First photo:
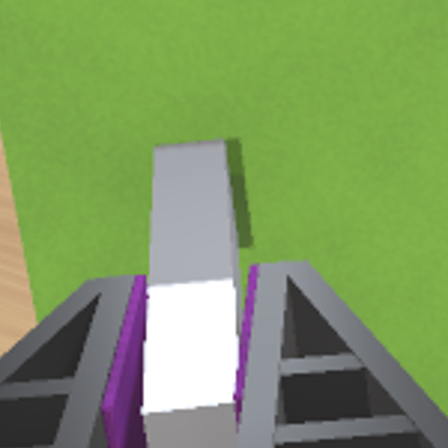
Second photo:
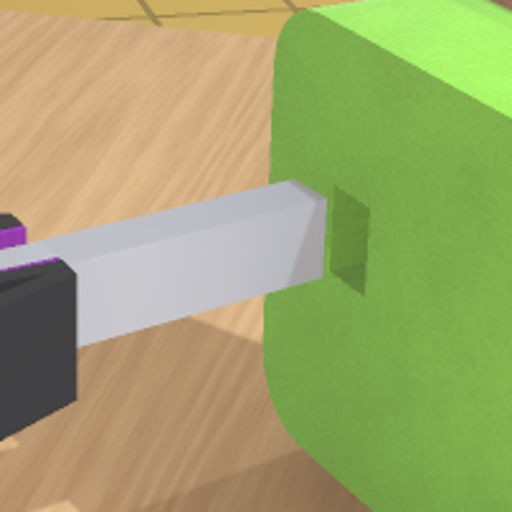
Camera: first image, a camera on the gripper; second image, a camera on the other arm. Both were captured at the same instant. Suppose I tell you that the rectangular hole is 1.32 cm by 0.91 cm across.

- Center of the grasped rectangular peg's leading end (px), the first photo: (196, 192)
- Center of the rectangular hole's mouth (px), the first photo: (205, 197)
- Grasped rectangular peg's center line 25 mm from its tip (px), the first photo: (198, 283)
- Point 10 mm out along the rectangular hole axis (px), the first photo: (198, 232)
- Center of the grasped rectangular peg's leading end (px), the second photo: (308, 228)
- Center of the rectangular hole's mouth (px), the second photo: (348, 240)
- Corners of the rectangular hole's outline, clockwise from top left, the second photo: (332, 184), (369, 208), (363, 297), (328, 271)
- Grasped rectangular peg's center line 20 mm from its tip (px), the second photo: (181, 261)
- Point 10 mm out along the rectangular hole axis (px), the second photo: (285, 255)
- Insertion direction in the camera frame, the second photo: [0.82, -0.13, 0.56]
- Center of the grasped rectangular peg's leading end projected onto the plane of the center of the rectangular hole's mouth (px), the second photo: (349, 219)
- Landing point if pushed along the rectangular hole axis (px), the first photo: (201, 170)
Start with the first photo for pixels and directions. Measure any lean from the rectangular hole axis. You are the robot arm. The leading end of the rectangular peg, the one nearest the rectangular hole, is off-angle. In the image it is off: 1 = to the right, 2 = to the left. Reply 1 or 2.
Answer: 2
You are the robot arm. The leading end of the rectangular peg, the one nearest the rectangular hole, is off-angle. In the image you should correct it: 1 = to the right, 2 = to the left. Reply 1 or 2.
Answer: 1
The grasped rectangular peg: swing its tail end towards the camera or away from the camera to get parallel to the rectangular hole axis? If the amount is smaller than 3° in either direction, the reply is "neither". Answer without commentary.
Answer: neither
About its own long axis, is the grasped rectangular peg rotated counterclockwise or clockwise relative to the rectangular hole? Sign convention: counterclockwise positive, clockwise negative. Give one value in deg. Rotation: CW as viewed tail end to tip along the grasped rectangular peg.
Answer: 0
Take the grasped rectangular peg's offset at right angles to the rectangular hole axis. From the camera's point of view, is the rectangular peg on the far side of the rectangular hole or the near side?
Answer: The near side
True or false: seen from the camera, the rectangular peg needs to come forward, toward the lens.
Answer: False
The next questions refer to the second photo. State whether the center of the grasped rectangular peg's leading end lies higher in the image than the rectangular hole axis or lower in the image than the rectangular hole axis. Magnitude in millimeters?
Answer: 2.9 mm higher
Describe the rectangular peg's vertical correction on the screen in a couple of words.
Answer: Move it down
